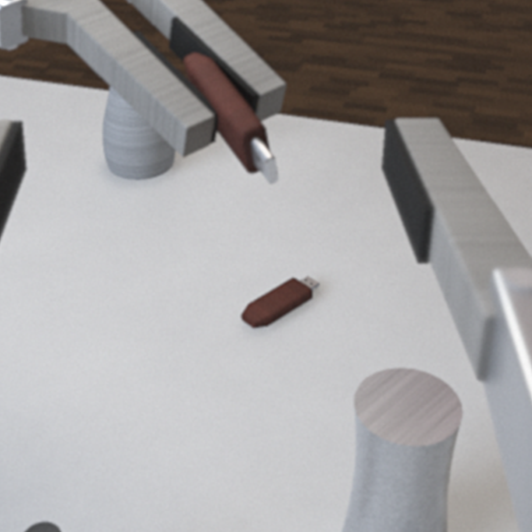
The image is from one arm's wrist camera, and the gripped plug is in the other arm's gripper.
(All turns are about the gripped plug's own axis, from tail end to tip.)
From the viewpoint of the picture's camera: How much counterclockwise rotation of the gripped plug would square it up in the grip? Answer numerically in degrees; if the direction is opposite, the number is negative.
-13
